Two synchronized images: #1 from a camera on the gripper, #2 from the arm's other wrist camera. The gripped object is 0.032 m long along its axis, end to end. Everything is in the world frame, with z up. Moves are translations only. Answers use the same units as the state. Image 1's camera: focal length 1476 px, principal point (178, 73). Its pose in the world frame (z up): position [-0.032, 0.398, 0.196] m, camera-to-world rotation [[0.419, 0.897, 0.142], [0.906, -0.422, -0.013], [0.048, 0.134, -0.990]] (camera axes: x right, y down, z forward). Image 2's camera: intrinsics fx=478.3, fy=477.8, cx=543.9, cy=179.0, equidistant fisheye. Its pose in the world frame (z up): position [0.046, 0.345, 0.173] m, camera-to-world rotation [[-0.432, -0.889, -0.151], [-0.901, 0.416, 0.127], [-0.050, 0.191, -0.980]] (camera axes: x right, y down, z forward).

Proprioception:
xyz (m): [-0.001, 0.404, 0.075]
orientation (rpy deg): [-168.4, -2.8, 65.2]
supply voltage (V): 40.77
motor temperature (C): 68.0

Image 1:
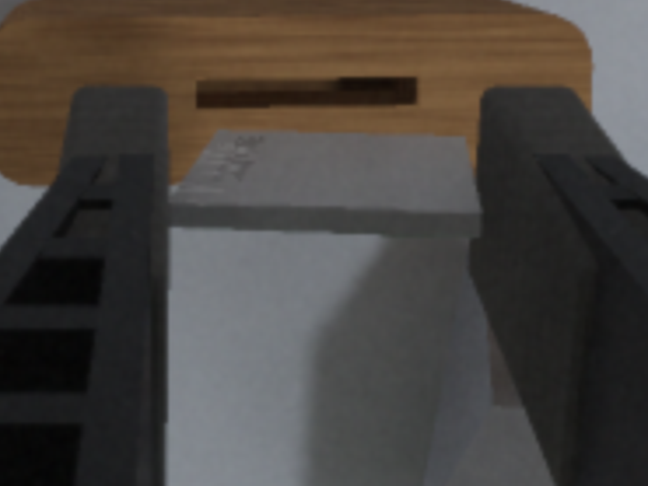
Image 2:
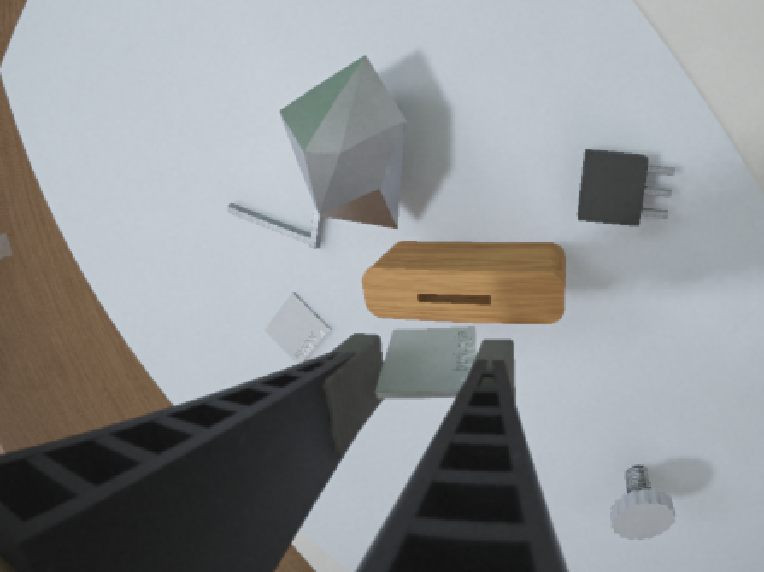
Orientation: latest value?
[-168.4, -2.8, 65.2]
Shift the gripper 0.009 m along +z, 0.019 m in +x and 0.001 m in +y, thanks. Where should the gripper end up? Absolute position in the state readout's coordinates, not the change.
[0.018, 0.405, 0.084]
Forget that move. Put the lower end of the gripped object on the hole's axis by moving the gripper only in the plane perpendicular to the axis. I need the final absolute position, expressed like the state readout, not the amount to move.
[-0.002, 0.405, 0.075]
